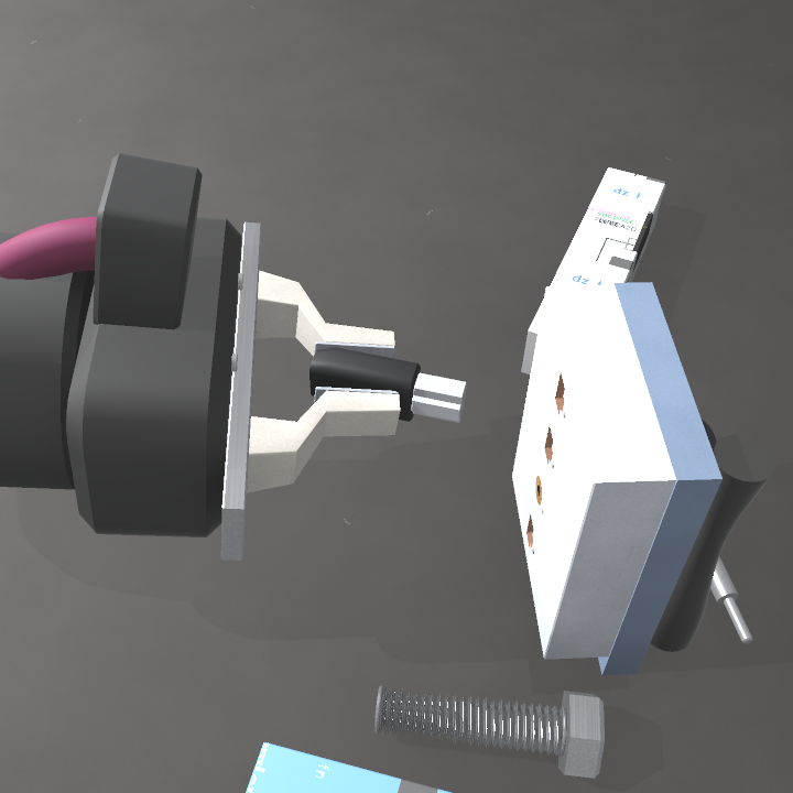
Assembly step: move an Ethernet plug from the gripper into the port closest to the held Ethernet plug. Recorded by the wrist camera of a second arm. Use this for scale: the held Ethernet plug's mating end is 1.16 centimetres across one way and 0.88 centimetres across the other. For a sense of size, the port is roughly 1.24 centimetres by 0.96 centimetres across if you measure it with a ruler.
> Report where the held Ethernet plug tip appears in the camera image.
(463, 402)
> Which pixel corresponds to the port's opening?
(559, 393)
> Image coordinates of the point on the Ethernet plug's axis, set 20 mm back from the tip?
(399, 390)
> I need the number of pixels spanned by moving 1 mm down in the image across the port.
3.2
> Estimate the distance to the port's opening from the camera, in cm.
30.6 cm
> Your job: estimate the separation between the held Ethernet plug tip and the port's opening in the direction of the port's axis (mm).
31
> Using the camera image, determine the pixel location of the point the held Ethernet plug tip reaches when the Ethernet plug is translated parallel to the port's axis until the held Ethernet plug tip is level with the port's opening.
(562, 399)
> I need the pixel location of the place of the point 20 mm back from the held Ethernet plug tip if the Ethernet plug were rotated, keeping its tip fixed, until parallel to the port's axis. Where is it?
(398, 404)
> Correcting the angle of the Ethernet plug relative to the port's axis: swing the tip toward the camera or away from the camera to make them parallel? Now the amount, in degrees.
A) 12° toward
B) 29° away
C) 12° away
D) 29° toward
C
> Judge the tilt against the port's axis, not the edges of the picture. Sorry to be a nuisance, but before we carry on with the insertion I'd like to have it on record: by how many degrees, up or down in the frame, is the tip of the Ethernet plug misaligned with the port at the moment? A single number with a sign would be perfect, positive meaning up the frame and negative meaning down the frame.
-13°
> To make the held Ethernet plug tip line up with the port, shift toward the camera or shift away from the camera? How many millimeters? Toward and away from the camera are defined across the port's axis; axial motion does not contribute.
3 mm away
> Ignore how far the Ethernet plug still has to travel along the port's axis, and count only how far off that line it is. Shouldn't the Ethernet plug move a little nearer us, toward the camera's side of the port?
No
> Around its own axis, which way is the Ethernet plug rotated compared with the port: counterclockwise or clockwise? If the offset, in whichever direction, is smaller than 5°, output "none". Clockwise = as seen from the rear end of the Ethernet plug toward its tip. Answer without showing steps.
none
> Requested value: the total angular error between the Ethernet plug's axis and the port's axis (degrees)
18
